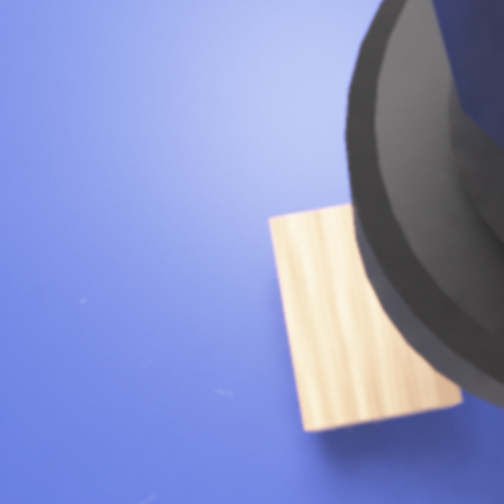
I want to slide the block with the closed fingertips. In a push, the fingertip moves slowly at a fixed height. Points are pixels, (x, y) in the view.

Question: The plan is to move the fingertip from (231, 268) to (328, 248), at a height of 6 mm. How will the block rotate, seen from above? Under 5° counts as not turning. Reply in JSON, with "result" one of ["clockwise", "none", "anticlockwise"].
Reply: {"result": "clockwise"}
